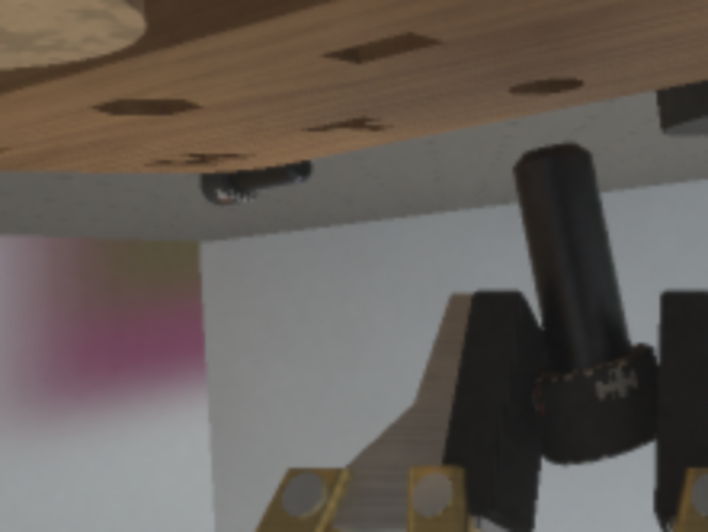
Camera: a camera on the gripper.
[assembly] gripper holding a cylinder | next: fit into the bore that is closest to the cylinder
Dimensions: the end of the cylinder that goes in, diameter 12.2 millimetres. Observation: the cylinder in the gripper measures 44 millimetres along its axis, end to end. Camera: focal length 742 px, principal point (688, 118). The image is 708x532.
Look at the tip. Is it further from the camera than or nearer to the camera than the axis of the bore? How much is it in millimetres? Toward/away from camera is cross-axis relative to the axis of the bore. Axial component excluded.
Hard to tell from this view: probably between 15.0 mm nearer and 3.0 mm nearer. I'd look again from closer, or from another side.
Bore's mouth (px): (546, 87)
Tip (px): (550, 149)
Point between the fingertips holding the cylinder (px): (602, 322)
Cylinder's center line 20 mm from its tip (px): (575, 278)
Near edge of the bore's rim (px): (546, 79)
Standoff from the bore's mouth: 11.0 mm
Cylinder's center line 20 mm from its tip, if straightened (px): (565, 280)
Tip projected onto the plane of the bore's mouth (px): (542, 79)
